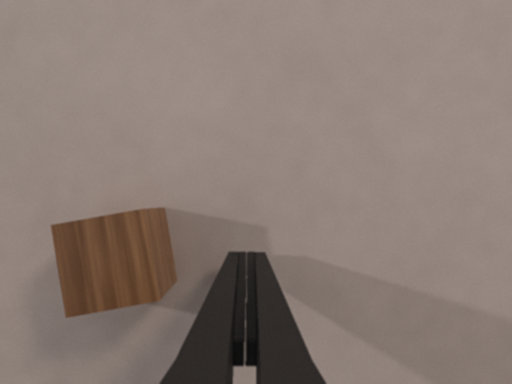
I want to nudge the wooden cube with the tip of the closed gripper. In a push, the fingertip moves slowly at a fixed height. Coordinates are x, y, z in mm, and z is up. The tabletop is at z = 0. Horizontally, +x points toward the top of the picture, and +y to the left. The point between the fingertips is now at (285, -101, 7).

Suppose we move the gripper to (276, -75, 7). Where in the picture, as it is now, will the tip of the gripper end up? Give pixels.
(158, 289)

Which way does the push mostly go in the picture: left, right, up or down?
left

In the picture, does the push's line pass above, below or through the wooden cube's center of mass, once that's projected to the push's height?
Below it

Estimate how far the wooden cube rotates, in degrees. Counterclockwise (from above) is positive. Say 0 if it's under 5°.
-30
